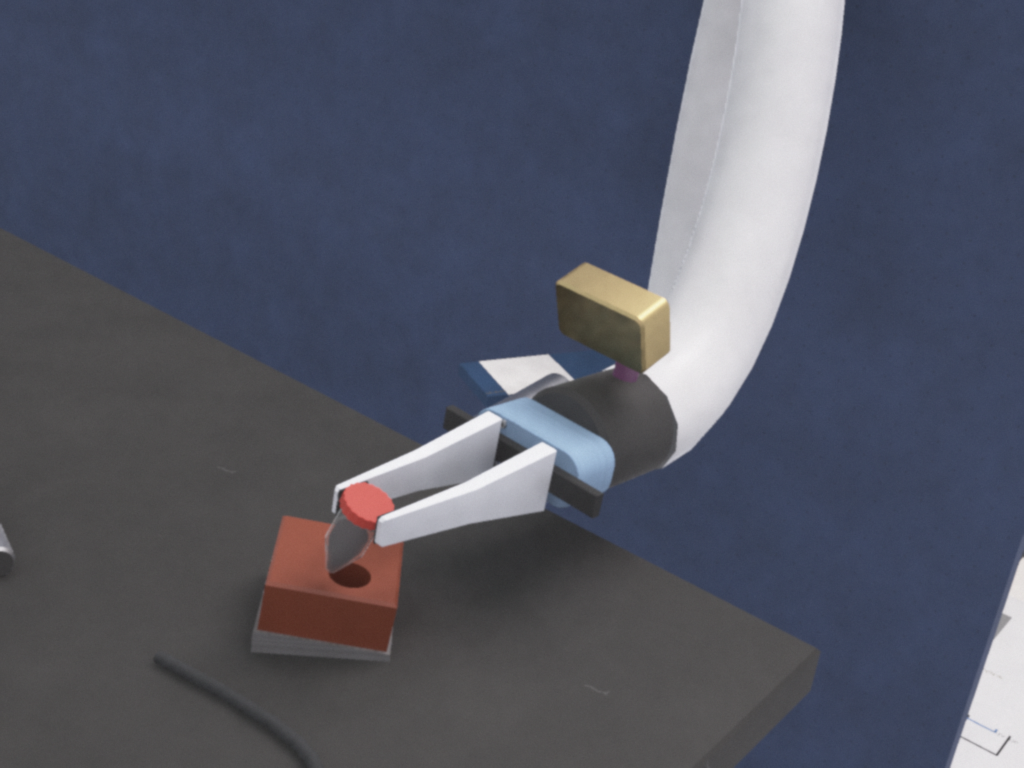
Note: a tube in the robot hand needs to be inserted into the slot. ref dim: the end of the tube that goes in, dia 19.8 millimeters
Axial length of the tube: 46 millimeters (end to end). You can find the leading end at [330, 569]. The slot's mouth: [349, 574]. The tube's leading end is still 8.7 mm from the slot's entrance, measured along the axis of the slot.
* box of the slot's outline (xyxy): [328, 562, 371, 588]
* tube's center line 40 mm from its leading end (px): [363, 511]
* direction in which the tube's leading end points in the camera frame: [-0.45, 0.73, 0.51]
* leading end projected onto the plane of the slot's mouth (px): [327, 584]
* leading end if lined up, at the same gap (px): [353, 560]
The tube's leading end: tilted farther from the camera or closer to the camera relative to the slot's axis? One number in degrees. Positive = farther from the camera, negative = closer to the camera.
8.2
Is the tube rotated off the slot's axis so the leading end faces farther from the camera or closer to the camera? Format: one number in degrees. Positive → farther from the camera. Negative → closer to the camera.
8.2
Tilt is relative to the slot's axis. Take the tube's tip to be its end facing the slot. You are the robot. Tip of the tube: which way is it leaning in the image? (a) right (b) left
b
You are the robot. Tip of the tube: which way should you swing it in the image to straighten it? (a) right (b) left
a
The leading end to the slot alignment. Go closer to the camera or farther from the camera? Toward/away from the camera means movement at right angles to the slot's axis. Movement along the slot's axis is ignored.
farther
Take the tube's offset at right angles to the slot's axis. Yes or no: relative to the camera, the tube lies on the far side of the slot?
No
